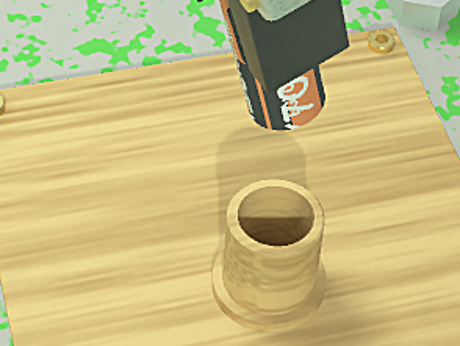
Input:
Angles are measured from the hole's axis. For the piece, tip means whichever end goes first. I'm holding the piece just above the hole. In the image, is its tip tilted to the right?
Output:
Yes
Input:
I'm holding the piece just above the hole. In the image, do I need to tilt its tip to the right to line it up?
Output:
No
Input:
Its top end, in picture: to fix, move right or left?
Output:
right
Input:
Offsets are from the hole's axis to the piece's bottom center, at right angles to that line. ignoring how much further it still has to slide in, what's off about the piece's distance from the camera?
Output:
it's too close
